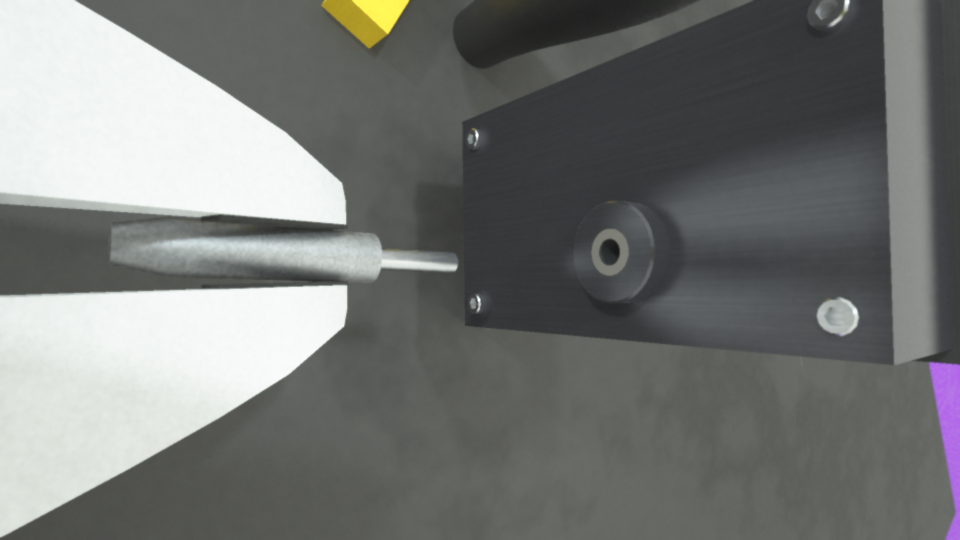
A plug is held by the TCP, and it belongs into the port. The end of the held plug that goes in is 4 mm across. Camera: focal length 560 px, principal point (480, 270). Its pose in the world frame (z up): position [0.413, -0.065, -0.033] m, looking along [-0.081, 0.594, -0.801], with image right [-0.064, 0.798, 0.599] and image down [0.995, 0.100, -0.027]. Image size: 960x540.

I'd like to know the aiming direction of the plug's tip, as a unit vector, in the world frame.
[-0.06, 1.00, 0.00]

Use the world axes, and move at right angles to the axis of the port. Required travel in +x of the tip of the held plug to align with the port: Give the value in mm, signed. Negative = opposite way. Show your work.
Move down in the image ≈ -2.5 mm, along [0.99, 0.10, -0.06]
Move away from the camera ≈ -29.5 mm, along [-0.06, -0.01, -1.00]
x: -2.5 × 0.99 + -29.5 × -0.06 = -0.7 mm
So: -0.7

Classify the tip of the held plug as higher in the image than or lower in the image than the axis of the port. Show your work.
Tip at (454, 262), port at (609, 252)
Gap along the axis ≈ 11.2 mm
Pushed straight in, it lands at (498, 263)
Its miss has a component of 13.4 px down in the image
Scale that way ≈ 5.32 px/mm
Offset = 13.4 / 5.32 = 2.5 mm
So: lower

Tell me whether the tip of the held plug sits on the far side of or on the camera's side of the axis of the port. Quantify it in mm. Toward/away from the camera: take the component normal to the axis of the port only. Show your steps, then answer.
Tip at (454, 262), port at (609, 252)
Gap along the axis ≈ 11.2 mm
Pushed straight in, it lands at (498, 263)
Its miss has a component of 109.1 px away from the camera
Scale that way ≈ 3.7 px/mm
Offset = 109.1 / 3.7 = 29.5 mm
So: far side, 29.5 mm

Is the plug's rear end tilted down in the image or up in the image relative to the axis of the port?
up

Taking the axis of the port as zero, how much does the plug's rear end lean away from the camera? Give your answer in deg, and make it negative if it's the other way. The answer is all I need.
0

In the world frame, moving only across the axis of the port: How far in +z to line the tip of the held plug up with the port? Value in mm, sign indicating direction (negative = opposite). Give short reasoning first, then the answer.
Move down in the image ≈ -2.5 mm, along [0.99, 0.10, -0.06]
Move away from the camera ≈ -29.5 mm, along [-0.06, -0.01, -1.00]
z: -2.5 × -0.06 + -29.5 × -1.0 = 29.6 mm
So: 29.6

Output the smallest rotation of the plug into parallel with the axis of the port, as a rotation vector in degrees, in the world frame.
[0, 0, 2]

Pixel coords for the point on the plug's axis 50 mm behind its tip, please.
(166, 246)

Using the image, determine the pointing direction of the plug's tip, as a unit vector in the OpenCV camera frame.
[0.80, 0.04, 0.60]

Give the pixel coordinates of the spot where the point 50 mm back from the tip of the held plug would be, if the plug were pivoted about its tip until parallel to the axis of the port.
(166, 259)

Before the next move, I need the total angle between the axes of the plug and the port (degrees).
2°
